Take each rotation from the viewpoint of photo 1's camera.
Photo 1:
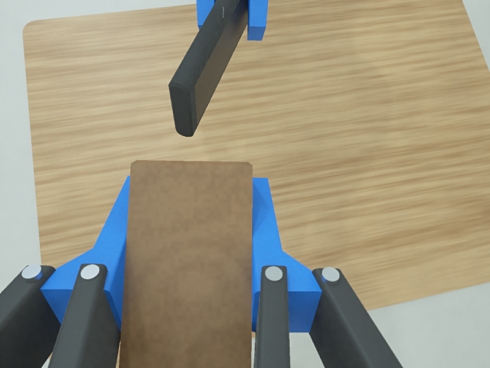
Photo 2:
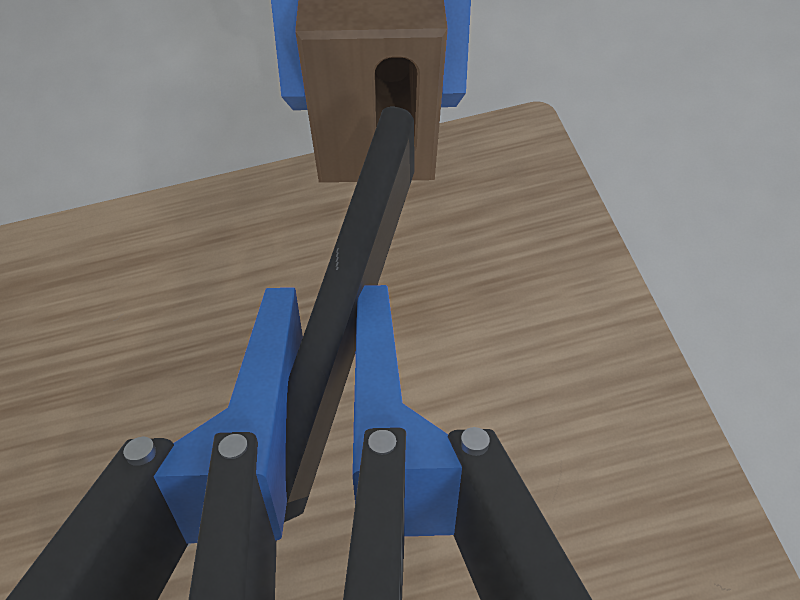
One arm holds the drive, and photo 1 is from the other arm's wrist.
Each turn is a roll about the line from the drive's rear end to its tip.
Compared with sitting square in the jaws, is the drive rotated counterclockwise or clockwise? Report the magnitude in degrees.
clockwise, 2.9 deg
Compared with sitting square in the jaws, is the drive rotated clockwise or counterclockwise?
clockwise
